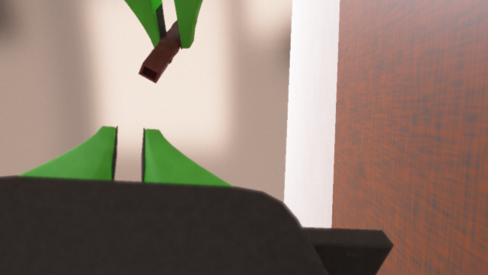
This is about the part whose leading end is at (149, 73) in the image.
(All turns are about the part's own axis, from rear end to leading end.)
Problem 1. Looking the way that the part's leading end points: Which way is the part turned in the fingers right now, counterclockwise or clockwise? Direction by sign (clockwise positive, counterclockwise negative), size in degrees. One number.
-32
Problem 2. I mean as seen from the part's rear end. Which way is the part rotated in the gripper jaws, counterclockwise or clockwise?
Counterclockwise
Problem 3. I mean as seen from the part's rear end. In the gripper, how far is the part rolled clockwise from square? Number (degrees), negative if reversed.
-32
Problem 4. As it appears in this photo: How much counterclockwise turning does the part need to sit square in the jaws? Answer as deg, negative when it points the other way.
32
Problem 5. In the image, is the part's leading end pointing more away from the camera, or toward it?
Toward
